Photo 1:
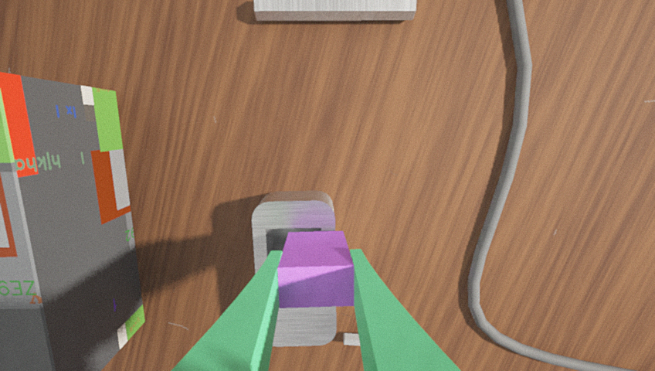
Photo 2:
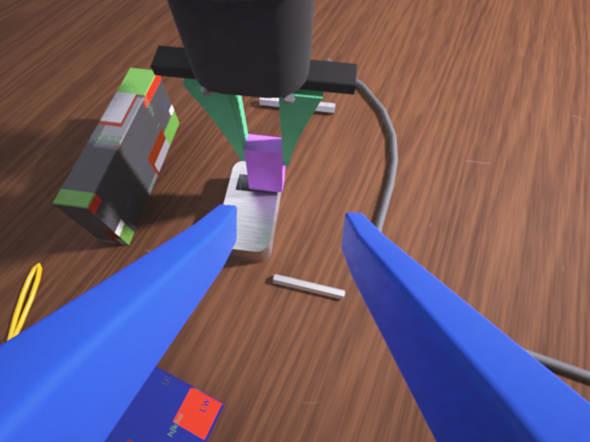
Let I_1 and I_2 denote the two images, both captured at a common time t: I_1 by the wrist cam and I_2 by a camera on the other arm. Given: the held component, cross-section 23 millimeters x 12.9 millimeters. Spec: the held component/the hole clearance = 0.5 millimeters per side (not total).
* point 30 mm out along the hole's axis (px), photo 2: (249, 157)
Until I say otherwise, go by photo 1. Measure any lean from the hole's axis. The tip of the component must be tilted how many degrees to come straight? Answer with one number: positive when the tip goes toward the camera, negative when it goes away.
+4°
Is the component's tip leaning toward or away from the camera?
It's leaning away from the camera.
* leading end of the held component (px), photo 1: (316, 246)
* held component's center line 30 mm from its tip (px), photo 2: (265, 153)
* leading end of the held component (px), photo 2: (267, 183)
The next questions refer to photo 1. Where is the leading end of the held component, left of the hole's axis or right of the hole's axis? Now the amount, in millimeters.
right, 9.7 mm
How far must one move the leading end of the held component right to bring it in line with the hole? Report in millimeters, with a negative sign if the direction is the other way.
-9.7
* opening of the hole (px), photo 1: (293, 243)
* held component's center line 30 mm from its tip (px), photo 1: (316, 275)
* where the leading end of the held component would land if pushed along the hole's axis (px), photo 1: (316, 243)
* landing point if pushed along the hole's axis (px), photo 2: (267, 185)
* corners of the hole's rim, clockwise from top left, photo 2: (239, 173), (272, 177), (269, 193), (235, 190)
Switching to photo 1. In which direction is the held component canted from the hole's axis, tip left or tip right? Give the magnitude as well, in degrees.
0°
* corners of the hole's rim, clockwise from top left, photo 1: (265, 228), (321, 227), (321, 257), (267, 259)
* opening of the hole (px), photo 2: (253, 183)
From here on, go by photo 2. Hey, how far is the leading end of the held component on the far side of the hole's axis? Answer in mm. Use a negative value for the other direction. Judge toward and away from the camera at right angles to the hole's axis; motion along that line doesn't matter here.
-3.0
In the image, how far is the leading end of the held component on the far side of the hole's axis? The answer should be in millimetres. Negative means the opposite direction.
-3.0
